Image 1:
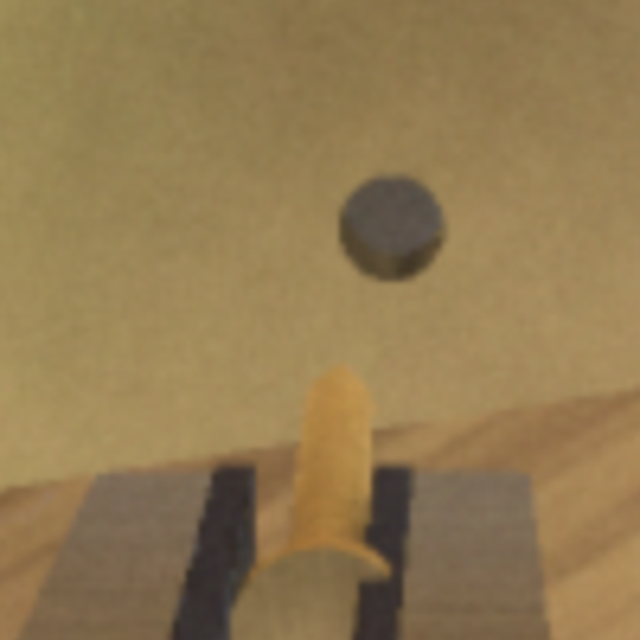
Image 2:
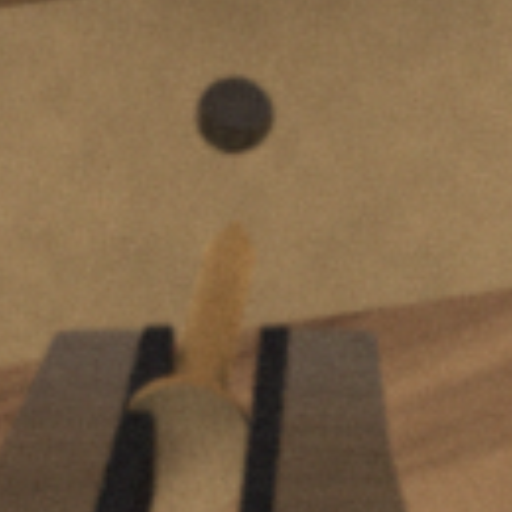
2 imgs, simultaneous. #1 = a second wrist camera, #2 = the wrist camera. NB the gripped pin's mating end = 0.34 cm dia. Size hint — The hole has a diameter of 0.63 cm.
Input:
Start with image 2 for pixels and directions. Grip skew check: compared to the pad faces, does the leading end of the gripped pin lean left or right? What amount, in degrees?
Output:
right, 2.1°

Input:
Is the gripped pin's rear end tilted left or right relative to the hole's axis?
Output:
left
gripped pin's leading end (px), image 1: (341, 368)
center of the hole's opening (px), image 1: (391, 228)
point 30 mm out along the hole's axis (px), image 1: (363, 430)
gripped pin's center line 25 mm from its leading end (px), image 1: (324, 594)
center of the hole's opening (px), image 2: (234, 115)
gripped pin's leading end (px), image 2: (237, 223)
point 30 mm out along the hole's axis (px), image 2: (203, 287)
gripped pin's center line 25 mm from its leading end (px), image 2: (192, 411)
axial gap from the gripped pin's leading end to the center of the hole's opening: 21.2 mm
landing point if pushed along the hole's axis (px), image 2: (254, 111)
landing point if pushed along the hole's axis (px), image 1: (364, 234)
